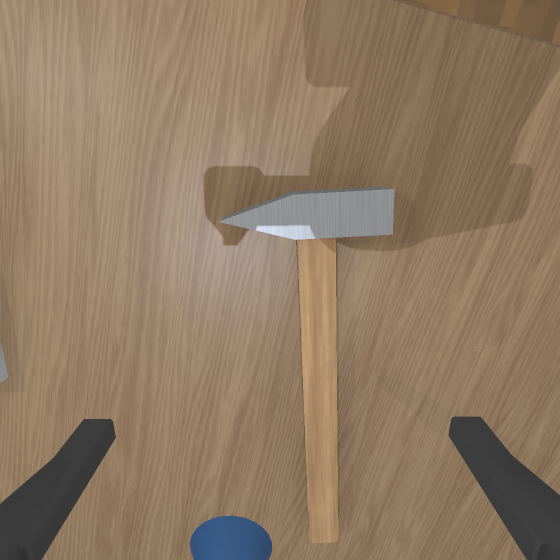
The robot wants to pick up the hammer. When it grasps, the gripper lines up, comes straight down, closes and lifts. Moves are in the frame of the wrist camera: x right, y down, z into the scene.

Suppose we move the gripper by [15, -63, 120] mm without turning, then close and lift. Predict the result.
It's held firmly, and lifts cleanly.
